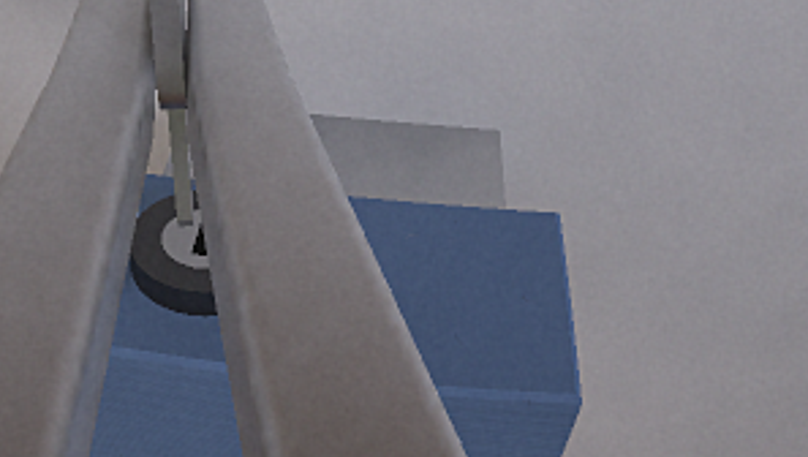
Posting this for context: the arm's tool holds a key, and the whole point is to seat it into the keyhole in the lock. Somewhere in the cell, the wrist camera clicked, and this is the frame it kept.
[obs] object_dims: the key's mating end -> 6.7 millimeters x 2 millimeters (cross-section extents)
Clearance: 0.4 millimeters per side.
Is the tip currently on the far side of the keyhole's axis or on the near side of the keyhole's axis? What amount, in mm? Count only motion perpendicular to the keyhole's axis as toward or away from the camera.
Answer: 7.7 mm to the near side
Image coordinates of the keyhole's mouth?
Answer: [206, 238]
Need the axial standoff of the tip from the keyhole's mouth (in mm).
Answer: 10.0
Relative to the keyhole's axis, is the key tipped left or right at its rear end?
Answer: left
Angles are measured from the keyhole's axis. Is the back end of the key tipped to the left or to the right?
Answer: left
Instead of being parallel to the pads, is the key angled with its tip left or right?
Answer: right
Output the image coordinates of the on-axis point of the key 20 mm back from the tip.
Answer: [176, 95]
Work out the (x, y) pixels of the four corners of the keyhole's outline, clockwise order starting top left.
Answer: [201, 220], [220, 222], [210, 256], [191, 254]
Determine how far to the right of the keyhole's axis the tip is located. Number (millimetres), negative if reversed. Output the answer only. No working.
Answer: -2.7
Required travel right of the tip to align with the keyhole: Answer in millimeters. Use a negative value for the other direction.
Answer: 2.7
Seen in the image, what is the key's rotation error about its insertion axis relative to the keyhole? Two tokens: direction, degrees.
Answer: anticlockwise 12
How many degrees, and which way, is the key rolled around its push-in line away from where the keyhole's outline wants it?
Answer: 12° counterclockwise.
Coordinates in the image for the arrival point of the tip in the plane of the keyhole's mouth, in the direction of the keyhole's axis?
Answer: [187, 275]
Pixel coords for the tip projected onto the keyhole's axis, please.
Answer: [205, 184]
